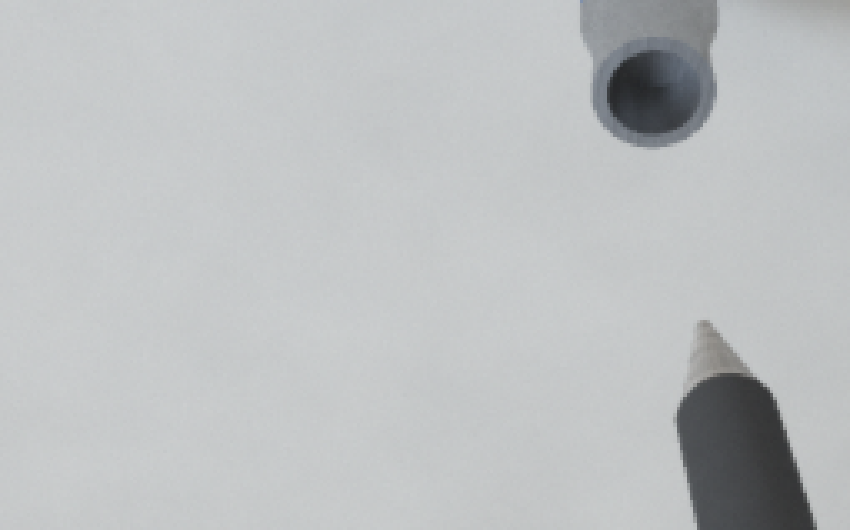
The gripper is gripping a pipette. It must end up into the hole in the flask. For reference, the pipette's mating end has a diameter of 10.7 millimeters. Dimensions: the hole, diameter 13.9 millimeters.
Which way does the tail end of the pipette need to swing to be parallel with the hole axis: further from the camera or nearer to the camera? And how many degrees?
2° further
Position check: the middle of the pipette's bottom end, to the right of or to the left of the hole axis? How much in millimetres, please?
3.6 mm right
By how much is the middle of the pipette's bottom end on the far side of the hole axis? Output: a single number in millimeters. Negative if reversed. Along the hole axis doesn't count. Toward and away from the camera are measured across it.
15.9
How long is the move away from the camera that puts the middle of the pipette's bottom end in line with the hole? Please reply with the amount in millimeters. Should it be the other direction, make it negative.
-15.9
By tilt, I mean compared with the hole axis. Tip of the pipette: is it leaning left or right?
Left.
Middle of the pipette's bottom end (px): (703, 327)
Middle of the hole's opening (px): (654, 93)
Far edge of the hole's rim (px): (658, 134)
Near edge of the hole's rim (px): (649, 50)
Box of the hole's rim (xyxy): [606, 50, 701, 134]
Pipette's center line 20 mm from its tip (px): (727, 417)
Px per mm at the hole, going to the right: 6.9
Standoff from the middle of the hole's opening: 39.9 mm
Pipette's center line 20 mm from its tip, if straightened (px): (714, 424)
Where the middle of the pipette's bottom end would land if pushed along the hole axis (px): (686, 184)
